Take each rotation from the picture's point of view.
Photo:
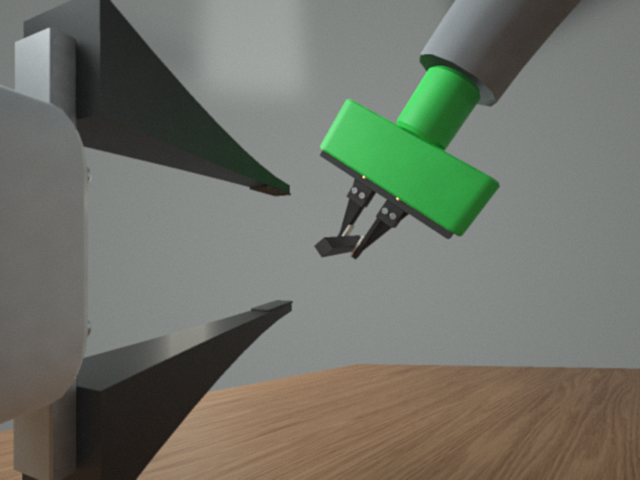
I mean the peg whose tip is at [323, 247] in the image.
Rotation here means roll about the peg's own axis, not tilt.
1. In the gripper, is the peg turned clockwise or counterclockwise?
Clockwise
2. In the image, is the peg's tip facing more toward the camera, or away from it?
Toward
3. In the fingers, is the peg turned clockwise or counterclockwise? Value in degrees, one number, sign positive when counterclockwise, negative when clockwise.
-18
